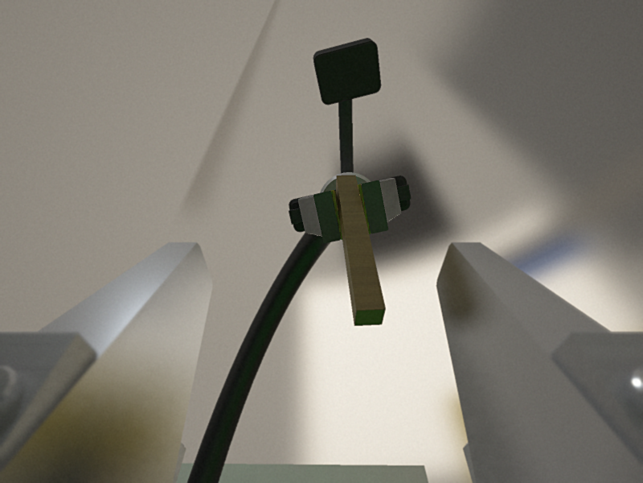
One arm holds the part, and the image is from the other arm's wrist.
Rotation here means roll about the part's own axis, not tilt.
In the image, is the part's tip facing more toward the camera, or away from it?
Toward

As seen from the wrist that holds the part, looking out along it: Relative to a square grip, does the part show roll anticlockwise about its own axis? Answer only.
Yes
